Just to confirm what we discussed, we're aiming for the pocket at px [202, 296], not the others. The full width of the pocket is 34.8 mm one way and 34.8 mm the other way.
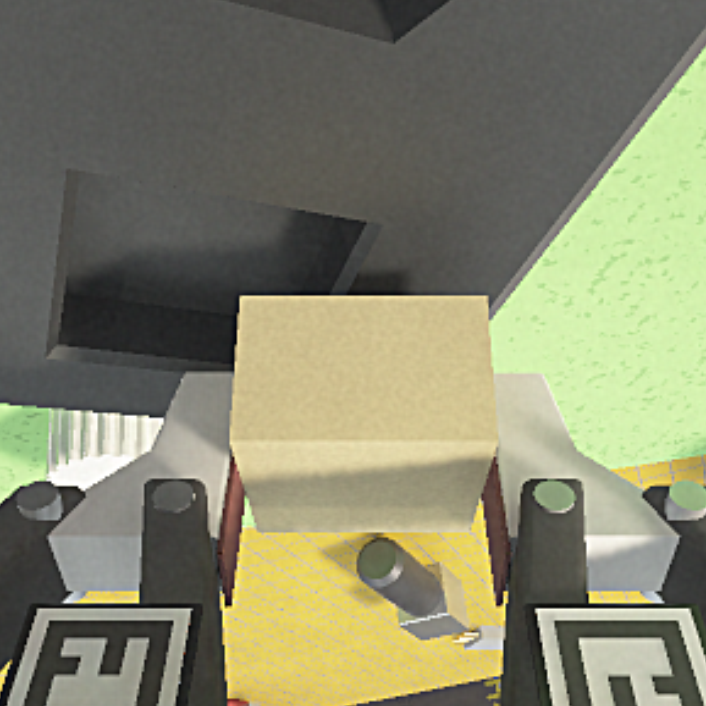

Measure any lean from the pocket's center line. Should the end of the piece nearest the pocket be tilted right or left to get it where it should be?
left

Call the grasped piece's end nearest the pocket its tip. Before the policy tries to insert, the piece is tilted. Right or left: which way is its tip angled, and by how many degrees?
Right, 6.0 degrees

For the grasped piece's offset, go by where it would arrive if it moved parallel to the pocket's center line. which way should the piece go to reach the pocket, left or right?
left

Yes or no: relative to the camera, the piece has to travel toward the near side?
Yes

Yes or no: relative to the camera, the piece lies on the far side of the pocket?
Yes

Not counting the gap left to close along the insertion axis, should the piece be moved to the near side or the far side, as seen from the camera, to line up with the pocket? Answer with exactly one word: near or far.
near

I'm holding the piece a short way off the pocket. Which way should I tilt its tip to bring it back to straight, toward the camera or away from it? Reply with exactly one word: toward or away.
away

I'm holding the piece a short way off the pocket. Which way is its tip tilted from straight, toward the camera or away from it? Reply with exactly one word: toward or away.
toward

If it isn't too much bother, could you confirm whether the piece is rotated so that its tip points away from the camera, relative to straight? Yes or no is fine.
No

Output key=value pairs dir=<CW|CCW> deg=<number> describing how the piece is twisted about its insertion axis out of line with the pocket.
dir=CCW deg=20.6

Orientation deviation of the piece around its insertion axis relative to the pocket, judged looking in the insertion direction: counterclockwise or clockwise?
counterclockwise

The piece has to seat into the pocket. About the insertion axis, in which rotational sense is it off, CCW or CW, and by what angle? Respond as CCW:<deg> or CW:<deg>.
CCW:20.6
